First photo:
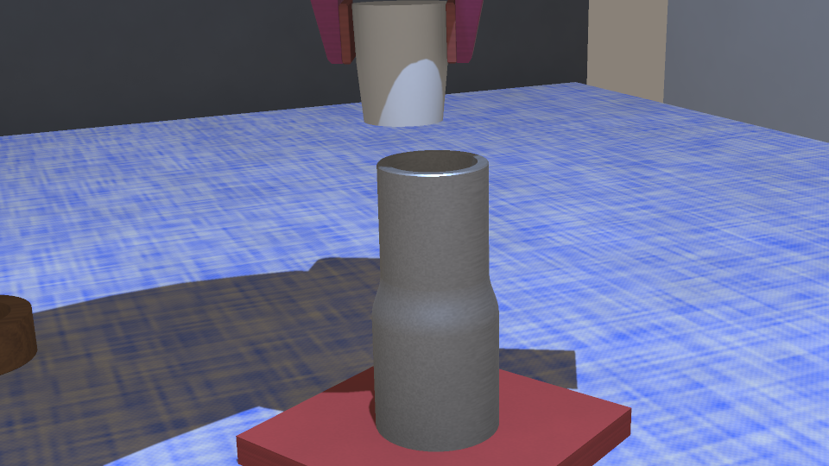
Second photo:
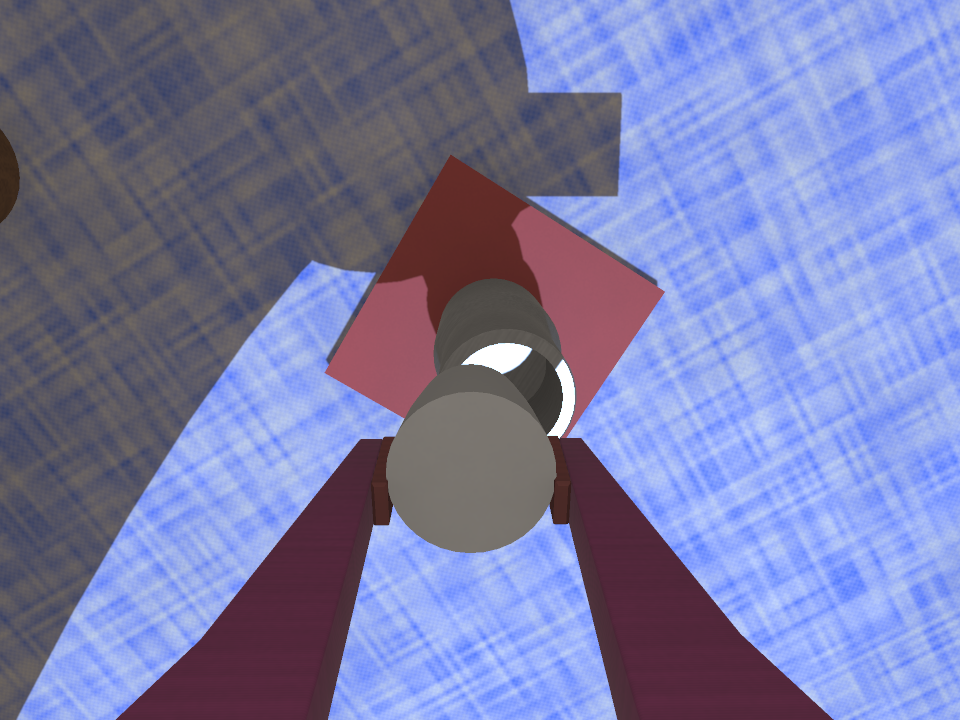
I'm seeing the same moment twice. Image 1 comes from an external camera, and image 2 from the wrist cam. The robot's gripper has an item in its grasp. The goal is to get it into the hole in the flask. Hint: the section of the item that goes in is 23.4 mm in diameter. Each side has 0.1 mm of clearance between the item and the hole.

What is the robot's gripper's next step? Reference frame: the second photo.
Move the item 0.74 cm right. Then push it straight in.
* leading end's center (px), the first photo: (403, 120)
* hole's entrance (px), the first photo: (432, 161)
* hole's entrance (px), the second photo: (506, 398)
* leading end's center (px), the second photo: (470, 416)
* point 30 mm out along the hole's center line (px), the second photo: (516, 451)
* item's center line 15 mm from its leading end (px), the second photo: (471, 441)
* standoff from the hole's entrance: 1.10 cm
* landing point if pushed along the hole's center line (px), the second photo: (470, 400)
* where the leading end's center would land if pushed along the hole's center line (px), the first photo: (404, 161)
